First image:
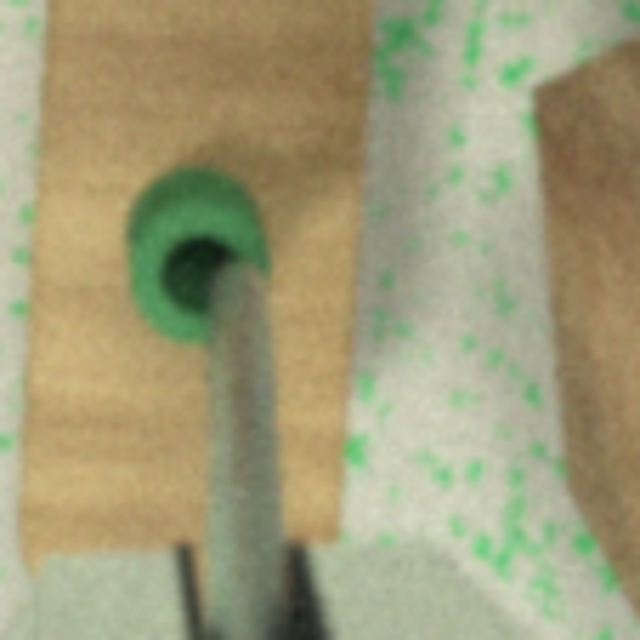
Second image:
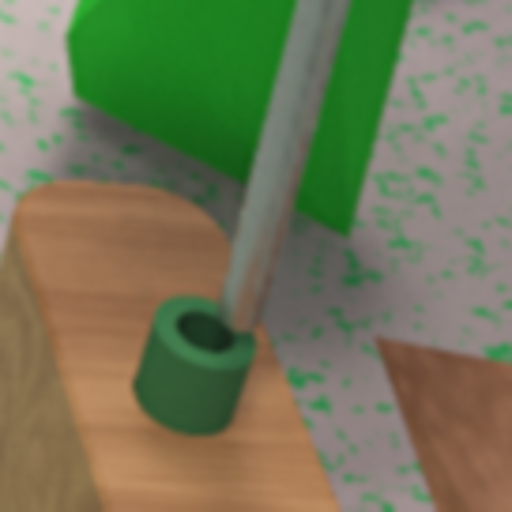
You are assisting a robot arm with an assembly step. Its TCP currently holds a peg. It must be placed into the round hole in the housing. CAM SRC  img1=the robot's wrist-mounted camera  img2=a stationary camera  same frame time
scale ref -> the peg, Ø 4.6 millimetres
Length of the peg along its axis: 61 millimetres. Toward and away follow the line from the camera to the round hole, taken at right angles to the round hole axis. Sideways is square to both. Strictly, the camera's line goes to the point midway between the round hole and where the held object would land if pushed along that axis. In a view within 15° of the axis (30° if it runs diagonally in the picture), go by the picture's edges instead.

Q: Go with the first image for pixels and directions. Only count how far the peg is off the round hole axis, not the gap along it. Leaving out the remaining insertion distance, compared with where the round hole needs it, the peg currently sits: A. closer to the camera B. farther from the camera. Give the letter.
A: B

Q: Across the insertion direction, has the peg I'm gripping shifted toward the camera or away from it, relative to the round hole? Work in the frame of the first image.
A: It has shifted away from the camera.

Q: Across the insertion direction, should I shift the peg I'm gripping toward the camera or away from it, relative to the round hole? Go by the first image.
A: I should shift it toward the camera.

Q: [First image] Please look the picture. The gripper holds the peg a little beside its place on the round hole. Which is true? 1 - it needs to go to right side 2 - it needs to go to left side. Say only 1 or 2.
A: 2

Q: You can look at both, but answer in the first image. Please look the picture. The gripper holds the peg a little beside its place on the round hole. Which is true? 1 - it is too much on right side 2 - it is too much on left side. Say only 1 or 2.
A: 1

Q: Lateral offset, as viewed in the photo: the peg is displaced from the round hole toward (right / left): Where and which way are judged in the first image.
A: Right

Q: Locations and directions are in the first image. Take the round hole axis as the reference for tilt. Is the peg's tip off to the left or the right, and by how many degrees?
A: The right, 4°
